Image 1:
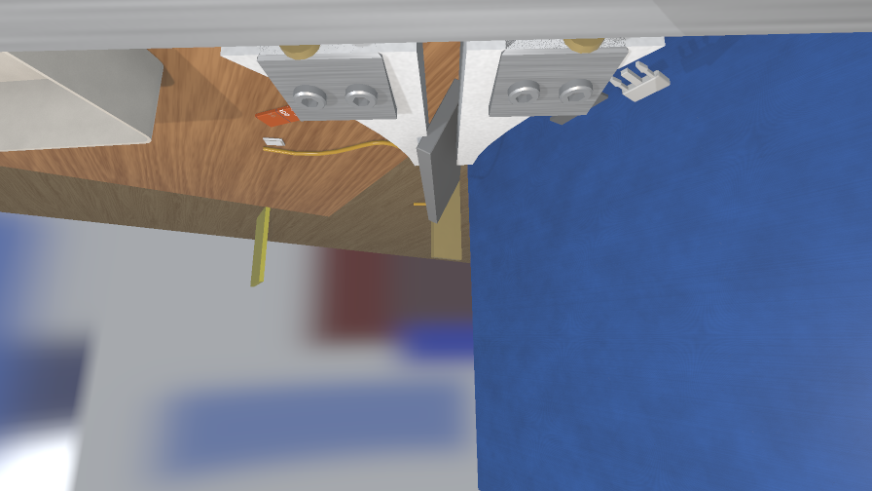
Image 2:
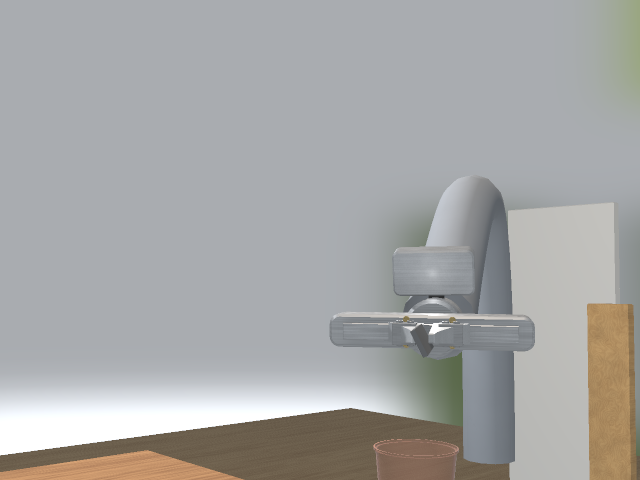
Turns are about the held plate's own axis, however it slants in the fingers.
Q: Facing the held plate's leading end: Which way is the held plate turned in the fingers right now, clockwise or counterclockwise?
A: counterclockwise

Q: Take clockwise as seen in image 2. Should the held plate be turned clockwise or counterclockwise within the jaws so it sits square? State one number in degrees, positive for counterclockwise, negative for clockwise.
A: -28

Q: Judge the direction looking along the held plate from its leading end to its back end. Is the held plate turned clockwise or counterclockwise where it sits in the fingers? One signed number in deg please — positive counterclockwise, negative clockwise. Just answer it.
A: +28

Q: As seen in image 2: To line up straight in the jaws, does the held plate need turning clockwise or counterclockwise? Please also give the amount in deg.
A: clockwise, 28°
